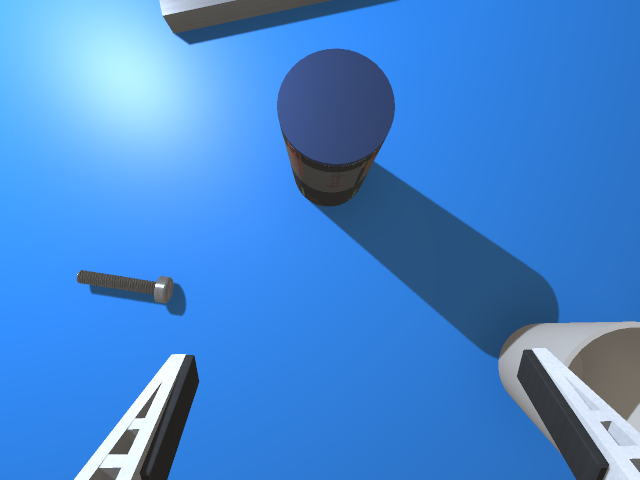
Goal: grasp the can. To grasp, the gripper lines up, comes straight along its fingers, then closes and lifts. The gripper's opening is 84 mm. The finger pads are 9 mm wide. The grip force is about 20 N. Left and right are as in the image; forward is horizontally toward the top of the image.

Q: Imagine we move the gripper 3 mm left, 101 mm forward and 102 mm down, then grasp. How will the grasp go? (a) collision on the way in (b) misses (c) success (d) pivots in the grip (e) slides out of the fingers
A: c
